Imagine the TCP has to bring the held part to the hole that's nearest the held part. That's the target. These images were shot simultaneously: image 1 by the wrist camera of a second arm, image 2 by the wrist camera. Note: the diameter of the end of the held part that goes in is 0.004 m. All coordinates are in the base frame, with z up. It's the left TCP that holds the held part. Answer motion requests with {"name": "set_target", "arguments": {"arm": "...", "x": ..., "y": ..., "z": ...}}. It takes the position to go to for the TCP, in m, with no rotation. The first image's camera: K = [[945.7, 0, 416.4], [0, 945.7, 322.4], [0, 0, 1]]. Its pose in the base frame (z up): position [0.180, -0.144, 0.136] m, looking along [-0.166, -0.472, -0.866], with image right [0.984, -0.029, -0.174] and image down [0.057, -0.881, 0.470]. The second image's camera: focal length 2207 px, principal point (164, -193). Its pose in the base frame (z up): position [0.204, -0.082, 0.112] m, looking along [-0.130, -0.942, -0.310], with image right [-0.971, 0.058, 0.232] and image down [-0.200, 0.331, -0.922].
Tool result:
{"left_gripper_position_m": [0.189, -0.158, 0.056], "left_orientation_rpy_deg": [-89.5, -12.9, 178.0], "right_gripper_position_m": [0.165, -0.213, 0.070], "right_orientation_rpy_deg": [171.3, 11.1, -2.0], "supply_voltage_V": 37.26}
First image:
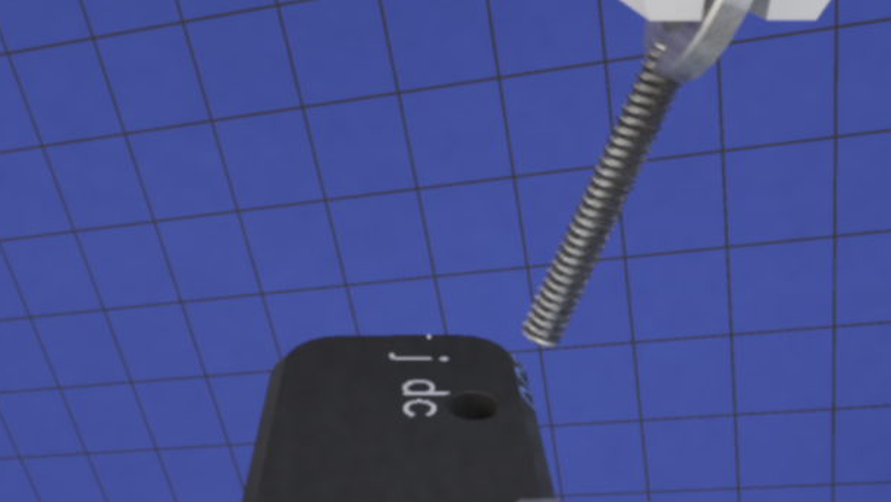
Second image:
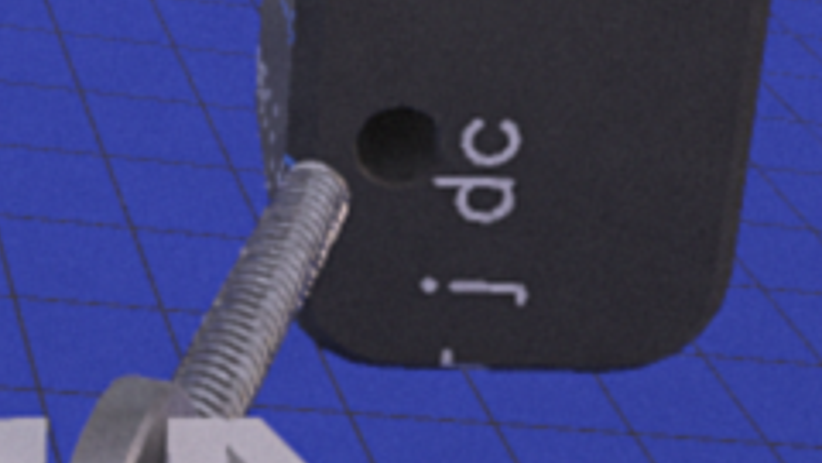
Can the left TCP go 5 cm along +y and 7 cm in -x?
{"name": "set_target", "arguments": {"arm": "left", "x": 0.119, "y": -0.108, "z": 0.056}}
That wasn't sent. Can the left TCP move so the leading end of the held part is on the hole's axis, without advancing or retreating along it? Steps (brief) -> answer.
Now at [0.189, -0.158, 0.056]
Move by [-0.006, 0.000, -0.001]
x: 0.189 - 0.006 = 0.183
y: -0.158 + 0.000 = -0.158
z: 0.056 - 0.001 = 0.055
Answer: {"name": "set_target", "arguments": {"arm": "left", "x": 0.183, "y": -0.158, "z": 0.055}}
